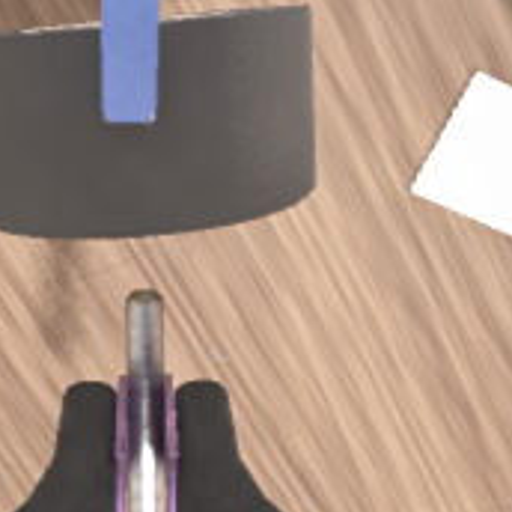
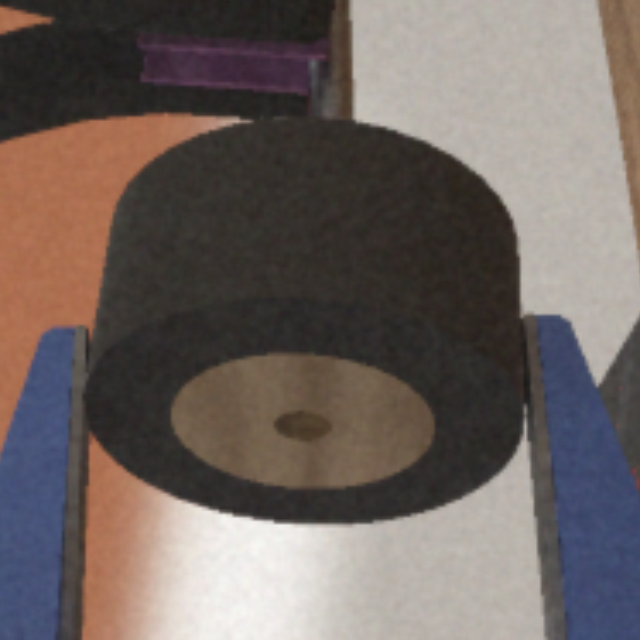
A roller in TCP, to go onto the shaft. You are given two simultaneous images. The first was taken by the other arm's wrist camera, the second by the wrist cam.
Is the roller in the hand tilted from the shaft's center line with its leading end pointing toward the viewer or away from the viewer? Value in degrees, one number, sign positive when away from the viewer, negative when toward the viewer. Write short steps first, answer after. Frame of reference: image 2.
If it were straight, the roller would be seen about 57° from end-on
It's seen about 53° from end-on
Its tail end leans 57 - 53 = 4° toward the viewer, so its leading end points away from the viewer
Final answer: 4
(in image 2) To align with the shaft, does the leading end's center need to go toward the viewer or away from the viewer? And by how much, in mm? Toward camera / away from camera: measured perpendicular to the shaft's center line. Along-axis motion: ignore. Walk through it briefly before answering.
Image 2: leading end at [314, 248], shaft at [332, 154]
Image 1: leading end at [143, 199], shaft at [144, 290]
Let g be the gap along the axis, d the offset away from image 2's camera, and s the offset to the right in image 2
s ≈ -1.9 mm
In image 2 it looks 9.0 mm out along the axis: 0.8 g + 0.6 d = 9.0
In image 1 it looks 0.0 mm across the axis (right is positive): 1.0 d = 0.0
Solving: g = 11.2 mm, d = 0.0 mm
Final answer: 0.0 mm
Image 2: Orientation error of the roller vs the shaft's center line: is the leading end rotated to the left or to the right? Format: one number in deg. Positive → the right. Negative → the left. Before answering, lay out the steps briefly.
Leading end at [314, 248]
10 mm back along its center line: [308, 334]
If it were straight, that would be at [314, 338]
The difference has a component of 6.1 px to the left
At about 10.81 px/mm, that's 6.1 / 10.81 = 0.6 mm
Its tail end leans asin(0.6 / 10) = 3° that way, so its leading end points to the right
Final answer: 3
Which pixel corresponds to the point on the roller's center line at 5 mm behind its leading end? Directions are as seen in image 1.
[140, 156]
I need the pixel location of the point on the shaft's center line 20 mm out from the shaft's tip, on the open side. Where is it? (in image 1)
[143, 121]
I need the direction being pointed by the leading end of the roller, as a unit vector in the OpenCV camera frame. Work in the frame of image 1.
[0.08, 0.95, 0.30]
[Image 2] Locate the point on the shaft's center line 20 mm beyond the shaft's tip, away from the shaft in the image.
[334, 326]
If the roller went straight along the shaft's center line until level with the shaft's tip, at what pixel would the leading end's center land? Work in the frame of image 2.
[313, 154]
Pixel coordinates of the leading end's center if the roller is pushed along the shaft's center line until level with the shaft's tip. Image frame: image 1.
[144, 294]
